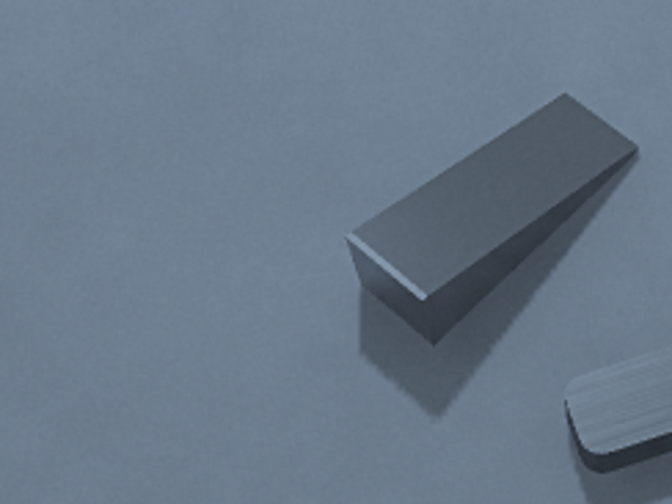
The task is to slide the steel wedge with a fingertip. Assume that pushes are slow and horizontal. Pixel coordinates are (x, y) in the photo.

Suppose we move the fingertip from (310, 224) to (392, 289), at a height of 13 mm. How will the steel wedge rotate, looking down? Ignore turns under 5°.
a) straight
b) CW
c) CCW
c
